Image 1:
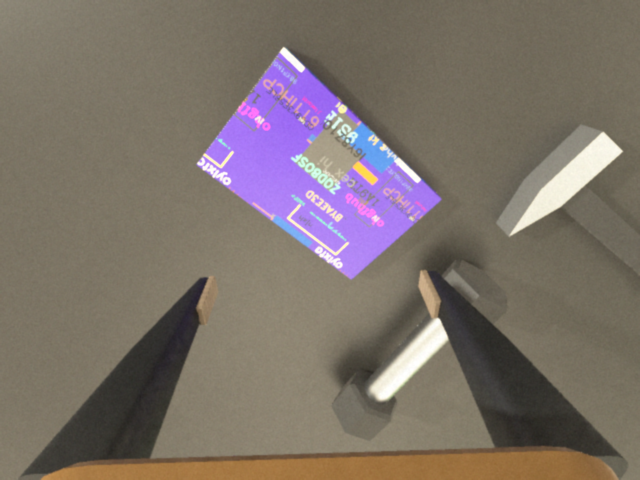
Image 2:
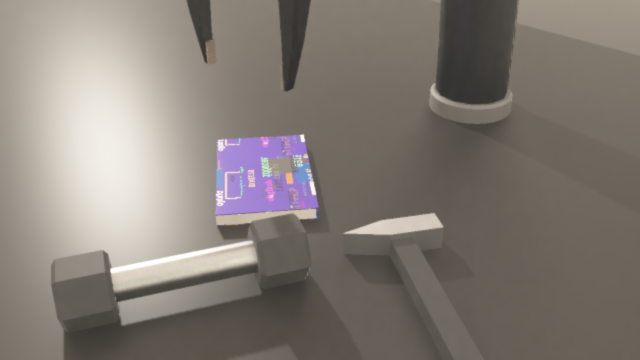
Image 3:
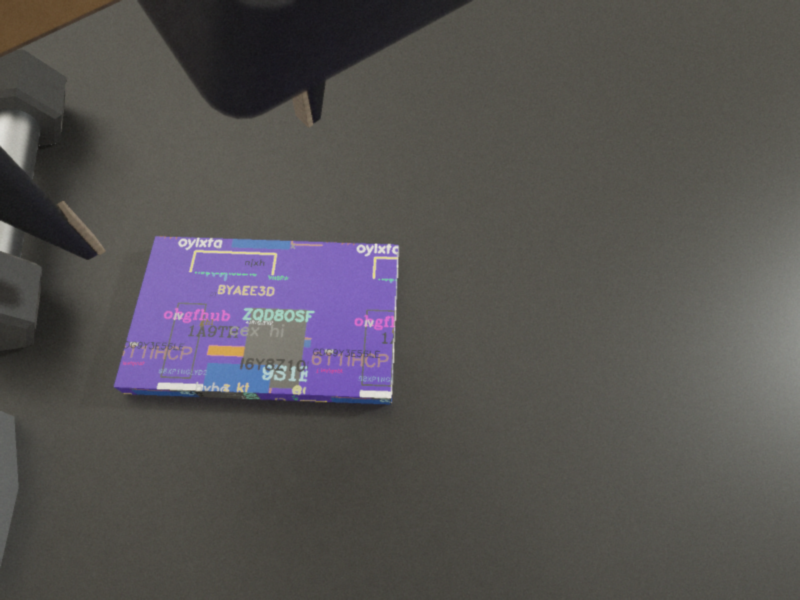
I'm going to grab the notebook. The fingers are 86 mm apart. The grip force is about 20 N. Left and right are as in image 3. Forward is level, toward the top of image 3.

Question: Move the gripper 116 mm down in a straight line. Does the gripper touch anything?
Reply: Yes.
